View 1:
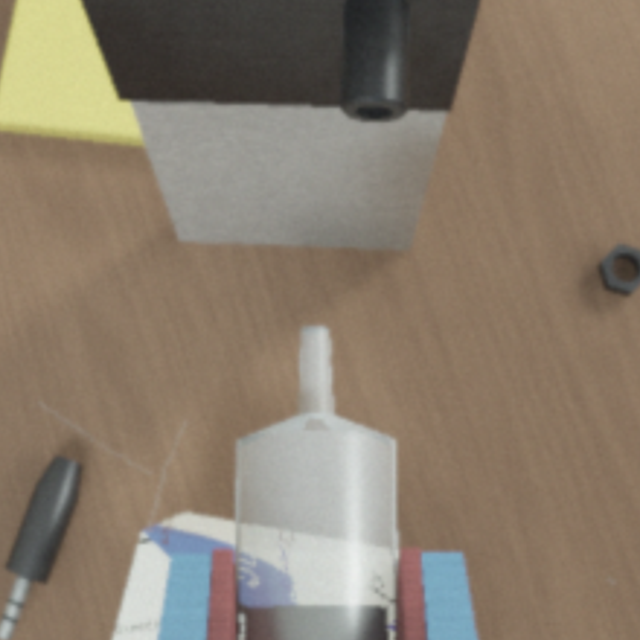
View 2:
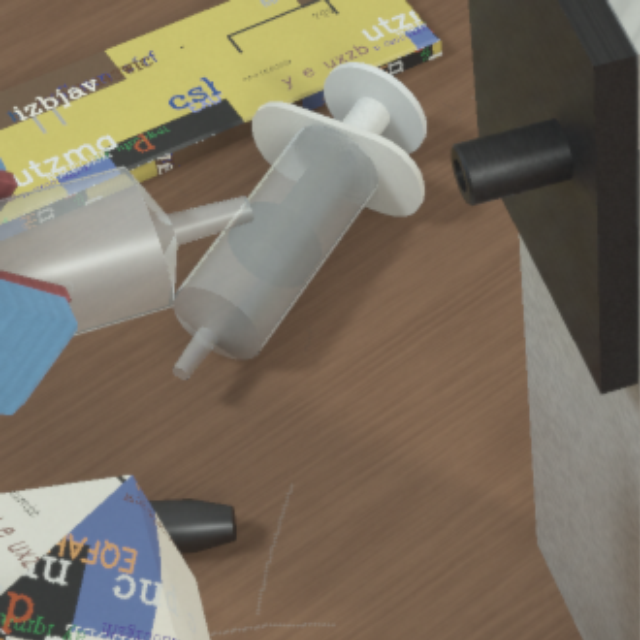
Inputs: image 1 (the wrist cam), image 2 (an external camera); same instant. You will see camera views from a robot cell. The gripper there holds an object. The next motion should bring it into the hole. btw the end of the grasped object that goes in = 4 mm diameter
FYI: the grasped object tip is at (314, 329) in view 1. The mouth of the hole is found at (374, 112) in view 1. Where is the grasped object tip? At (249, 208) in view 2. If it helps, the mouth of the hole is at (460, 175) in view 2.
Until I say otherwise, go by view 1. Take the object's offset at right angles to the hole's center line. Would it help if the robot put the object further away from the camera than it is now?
No

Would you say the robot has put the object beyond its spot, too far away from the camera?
Yes

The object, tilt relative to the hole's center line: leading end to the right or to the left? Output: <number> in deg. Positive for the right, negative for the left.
-3

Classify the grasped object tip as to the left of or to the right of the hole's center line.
left

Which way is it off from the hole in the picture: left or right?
Left
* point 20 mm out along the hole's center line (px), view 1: (369, 278)
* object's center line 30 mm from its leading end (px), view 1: (316, 595)
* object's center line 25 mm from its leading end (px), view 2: (50, 264)
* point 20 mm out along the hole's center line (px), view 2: (306, 216)
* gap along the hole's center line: 25.7 mm
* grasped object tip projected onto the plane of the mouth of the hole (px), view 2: (445, 157)
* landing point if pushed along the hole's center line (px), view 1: (323, 117)
